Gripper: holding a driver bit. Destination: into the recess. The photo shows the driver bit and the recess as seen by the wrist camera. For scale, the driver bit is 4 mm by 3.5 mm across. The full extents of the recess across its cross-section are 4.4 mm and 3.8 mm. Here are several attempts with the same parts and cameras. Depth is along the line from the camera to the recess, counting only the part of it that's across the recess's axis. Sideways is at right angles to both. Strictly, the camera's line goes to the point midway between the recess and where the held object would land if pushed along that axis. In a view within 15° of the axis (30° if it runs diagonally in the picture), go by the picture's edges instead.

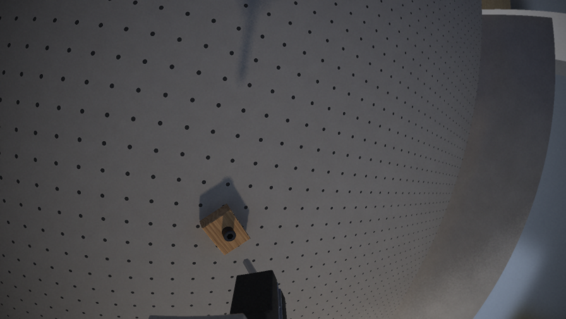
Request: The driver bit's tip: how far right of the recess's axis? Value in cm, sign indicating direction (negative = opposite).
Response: +0.11
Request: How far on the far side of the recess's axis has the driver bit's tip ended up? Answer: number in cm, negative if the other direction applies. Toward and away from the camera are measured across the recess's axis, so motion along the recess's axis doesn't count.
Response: -0.19
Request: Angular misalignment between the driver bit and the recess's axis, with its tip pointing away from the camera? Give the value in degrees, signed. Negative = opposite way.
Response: +3.4
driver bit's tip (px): x=246, y=261

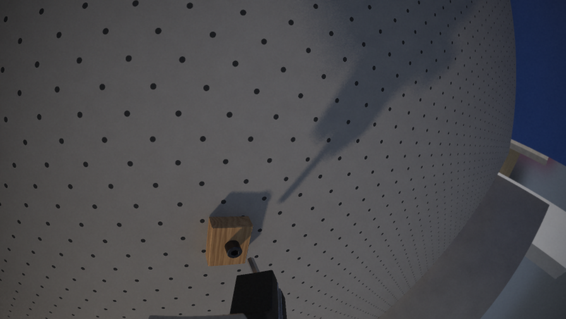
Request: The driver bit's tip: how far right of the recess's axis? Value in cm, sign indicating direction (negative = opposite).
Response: +0.63
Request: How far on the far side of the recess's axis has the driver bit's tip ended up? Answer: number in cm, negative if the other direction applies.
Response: +0.79
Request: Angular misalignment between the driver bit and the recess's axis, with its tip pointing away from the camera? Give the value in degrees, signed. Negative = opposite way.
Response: +9.8
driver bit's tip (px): x=250, y=259

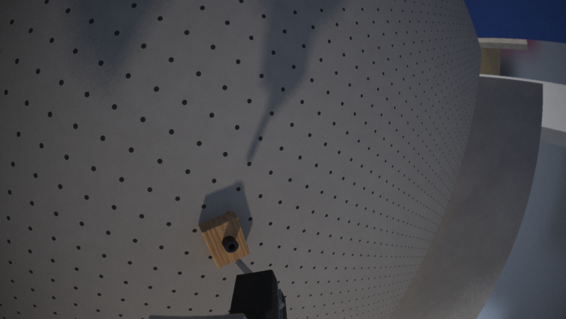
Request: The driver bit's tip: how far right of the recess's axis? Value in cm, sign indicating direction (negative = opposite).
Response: -0.18
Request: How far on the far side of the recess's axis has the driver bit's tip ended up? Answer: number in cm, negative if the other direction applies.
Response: +0.27
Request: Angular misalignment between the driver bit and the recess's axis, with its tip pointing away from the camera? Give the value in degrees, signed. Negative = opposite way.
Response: -3.2
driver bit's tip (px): x=238, y=261

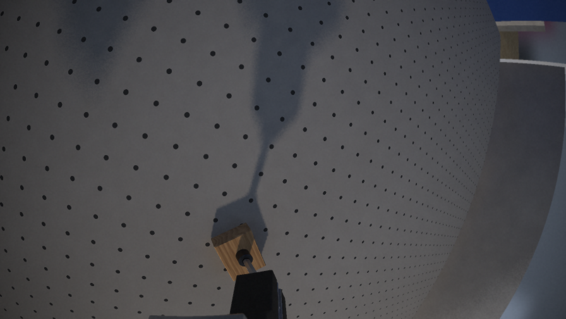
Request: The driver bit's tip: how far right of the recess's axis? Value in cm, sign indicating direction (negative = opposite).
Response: 0.00
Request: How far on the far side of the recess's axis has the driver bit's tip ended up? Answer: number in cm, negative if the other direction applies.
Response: 0.00
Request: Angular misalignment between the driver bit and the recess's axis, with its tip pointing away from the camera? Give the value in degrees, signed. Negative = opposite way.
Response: 0.0
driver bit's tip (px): x=246, y=261

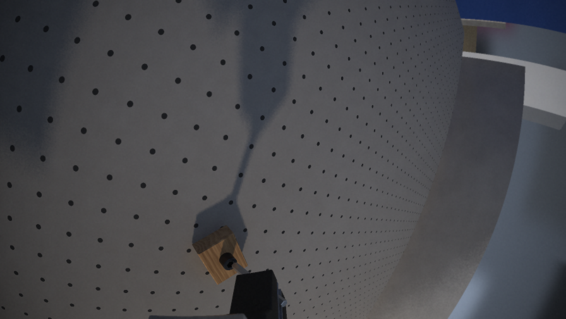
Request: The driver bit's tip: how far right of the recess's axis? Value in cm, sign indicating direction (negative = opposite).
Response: +0.14
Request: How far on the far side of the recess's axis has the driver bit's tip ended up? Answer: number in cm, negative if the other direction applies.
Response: +0.06
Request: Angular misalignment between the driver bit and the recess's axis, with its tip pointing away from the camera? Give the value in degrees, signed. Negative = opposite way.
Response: +2.6
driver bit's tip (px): x=234, y=265

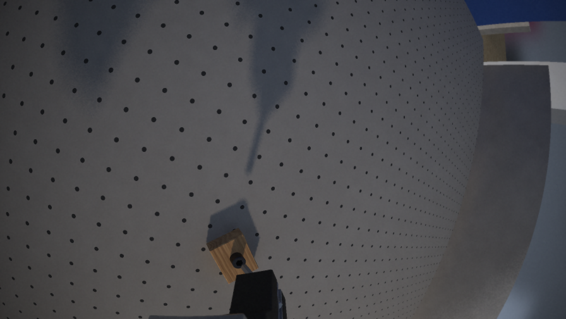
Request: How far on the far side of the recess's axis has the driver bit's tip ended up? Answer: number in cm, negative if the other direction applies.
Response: -0.28
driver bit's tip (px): x=244, y=267

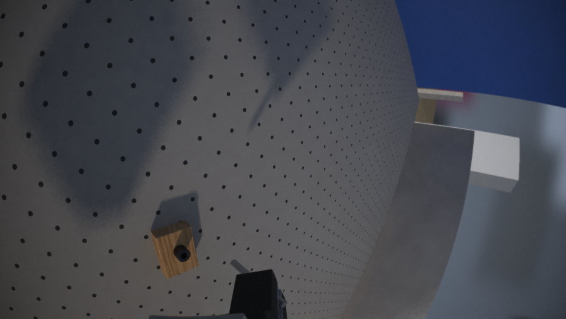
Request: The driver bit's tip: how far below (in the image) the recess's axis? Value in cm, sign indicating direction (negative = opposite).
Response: -1.57
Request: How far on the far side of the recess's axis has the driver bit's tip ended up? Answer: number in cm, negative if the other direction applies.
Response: +0.95
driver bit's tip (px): x=232, y=262

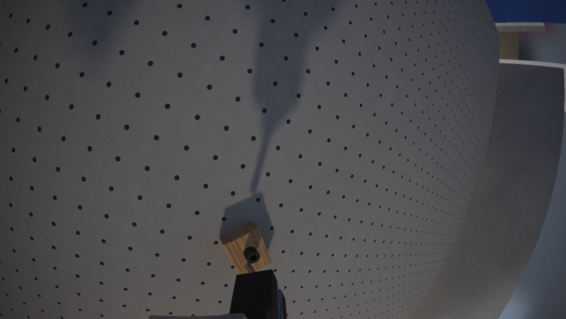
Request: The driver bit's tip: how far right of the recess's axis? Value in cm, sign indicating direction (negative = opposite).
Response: -0.48
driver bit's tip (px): x=247, y=265
